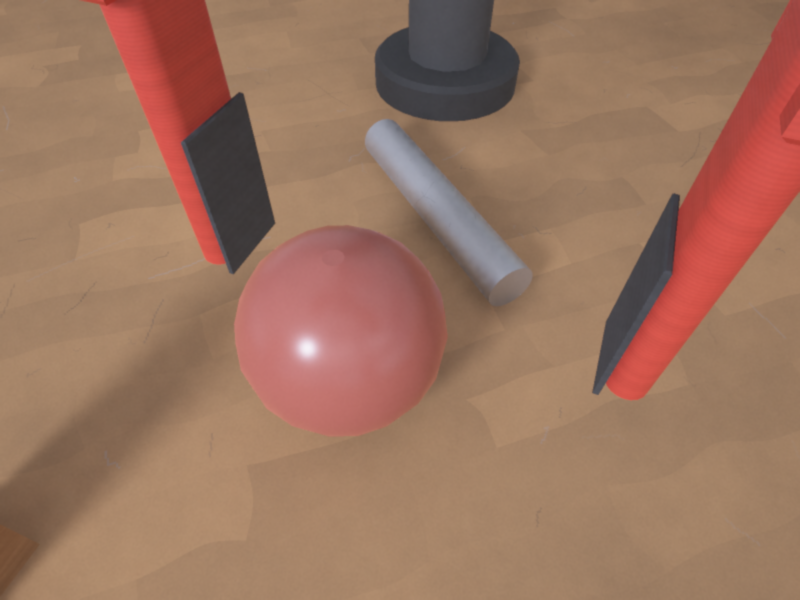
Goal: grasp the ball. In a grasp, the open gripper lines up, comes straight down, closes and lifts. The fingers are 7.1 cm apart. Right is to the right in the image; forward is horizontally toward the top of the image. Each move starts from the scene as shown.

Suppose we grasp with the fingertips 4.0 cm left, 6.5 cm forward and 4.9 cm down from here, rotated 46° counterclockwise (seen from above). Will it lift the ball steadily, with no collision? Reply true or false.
false

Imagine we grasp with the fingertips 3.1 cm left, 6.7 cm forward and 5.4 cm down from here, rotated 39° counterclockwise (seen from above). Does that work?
No
